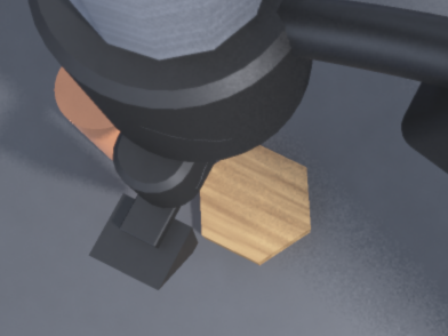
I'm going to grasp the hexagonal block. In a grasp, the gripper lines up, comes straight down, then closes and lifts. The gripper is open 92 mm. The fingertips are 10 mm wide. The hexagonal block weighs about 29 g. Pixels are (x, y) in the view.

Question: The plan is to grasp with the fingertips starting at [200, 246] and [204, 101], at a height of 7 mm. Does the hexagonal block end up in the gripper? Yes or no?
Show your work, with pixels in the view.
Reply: Way in: clear.
The fingers overlap it by 6 mm from their tips.
They only catch its edge, so the first finger pushes it aside.
Answer: No
